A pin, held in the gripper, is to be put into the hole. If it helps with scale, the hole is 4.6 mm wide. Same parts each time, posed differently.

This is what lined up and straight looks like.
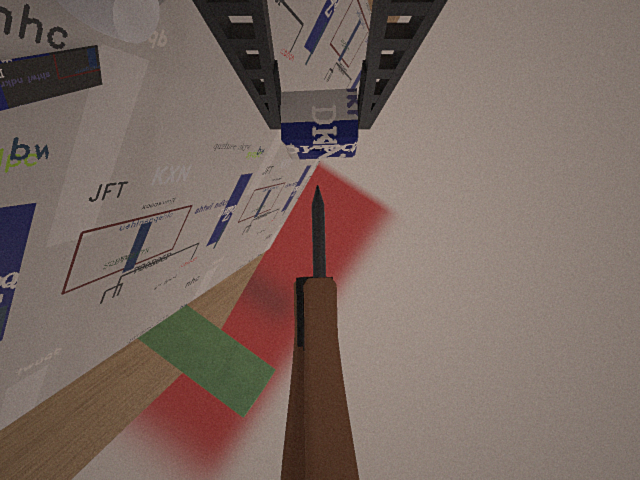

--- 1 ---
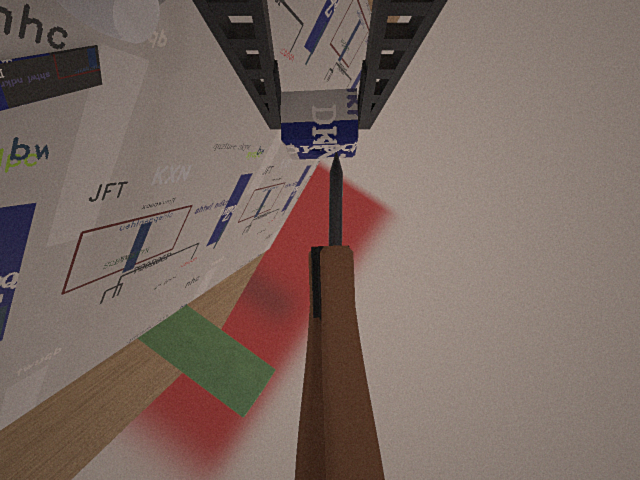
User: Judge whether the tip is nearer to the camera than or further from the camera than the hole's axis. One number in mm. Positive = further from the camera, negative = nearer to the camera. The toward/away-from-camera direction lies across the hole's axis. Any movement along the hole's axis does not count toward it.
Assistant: -3

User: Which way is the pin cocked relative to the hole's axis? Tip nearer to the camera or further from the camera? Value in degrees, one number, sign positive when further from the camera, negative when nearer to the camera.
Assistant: 0.3
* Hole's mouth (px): [316, 151]

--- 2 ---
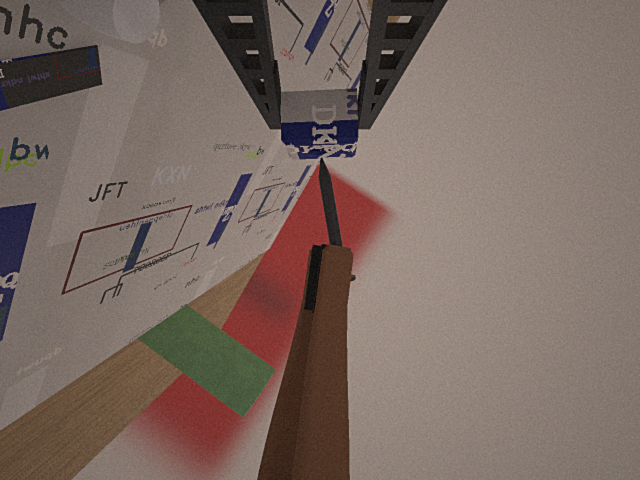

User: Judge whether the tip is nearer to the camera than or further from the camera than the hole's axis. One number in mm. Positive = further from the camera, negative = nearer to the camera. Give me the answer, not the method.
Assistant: 2

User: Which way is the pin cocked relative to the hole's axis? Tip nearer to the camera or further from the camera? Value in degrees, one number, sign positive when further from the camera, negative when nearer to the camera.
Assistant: -6.5
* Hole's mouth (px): [316, 151]

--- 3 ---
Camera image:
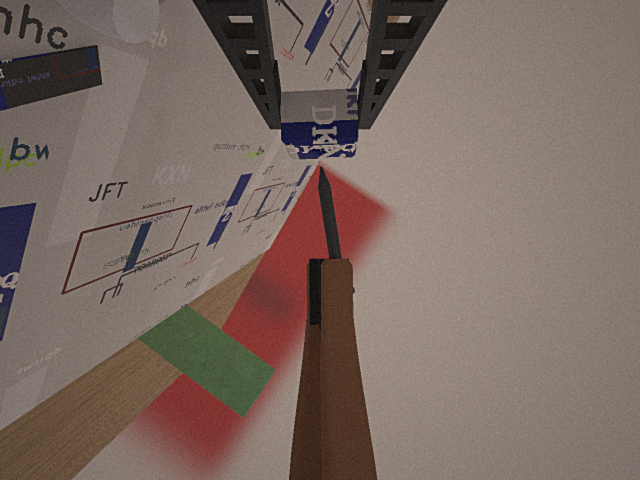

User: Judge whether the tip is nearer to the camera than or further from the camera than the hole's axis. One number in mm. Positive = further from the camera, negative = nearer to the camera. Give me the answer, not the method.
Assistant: -3

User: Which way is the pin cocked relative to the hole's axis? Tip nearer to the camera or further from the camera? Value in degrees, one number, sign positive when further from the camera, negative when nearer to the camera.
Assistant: -8.9
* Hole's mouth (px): [316, 151]

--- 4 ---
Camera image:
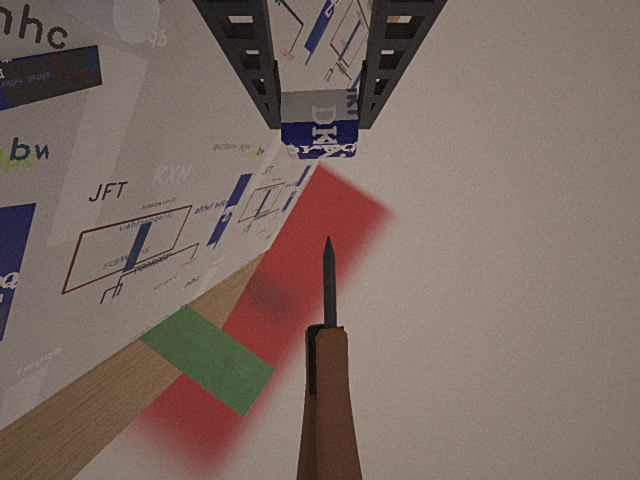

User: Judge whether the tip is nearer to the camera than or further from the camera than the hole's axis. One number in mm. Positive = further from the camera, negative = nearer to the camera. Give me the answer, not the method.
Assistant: 3

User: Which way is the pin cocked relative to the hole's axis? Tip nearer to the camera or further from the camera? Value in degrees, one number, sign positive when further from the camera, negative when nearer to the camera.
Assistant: 0.0
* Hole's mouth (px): [316, 151]

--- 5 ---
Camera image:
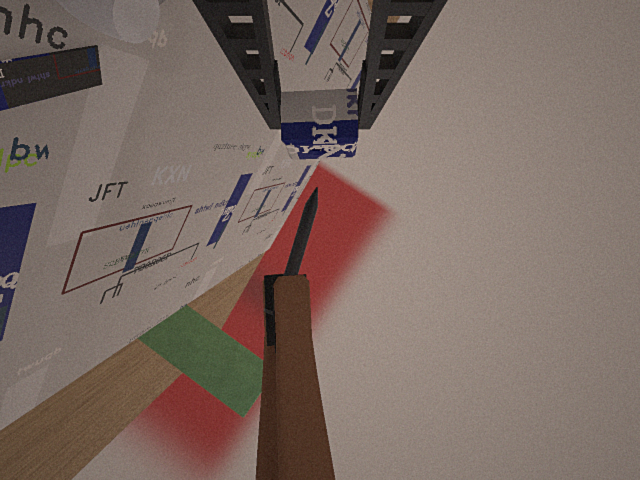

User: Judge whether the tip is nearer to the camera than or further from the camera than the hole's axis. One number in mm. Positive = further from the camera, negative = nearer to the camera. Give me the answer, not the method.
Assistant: -1

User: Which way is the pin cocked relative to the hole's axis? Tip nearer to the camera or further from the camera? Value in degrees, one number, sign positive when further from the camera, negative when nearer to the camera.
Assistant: 6.8
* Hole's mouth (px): [316, 151]

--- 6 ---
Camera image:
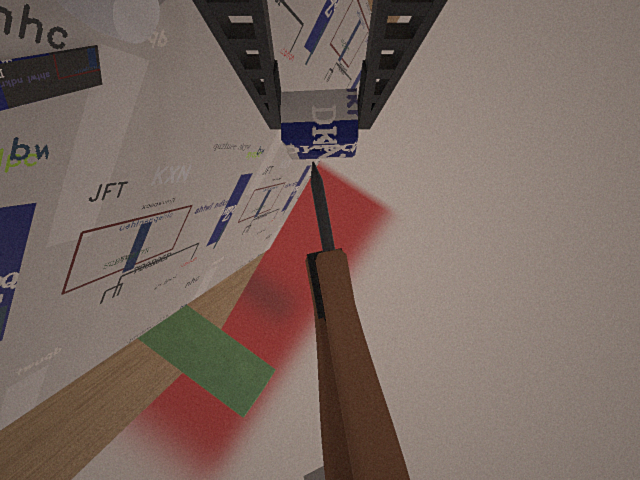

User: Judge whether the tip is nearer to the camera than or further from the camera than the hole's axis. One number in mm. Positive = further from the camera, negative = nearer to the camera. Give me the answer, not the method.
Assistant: 1

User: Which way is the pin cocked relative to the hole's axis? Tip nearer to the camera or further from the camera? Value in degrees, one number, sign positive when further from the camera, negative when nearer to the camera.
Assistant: -4.6
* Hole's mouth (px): [316, 151]
